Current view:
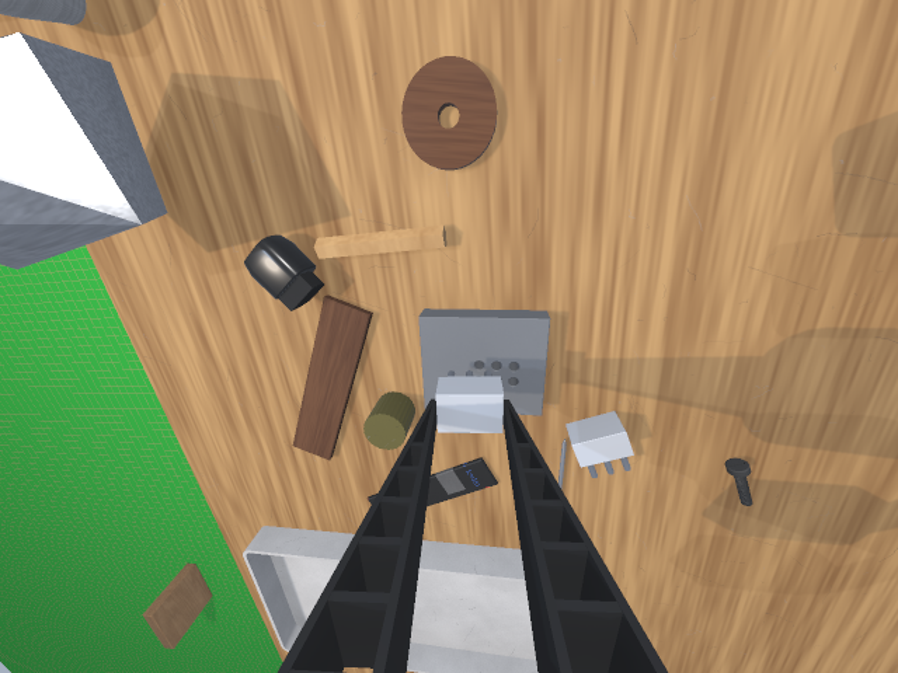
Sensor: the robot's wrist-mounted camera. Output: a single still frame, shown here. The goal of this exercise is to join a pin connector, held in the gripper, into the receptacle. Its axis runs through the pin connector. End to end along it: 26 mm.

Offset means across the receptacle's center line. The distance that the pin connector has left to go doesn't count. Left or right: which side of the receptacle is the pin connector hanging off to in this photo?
left
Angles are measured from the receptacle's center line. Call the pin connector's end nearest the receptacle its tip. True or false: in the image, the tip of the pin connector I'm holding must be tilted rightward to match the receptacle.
True
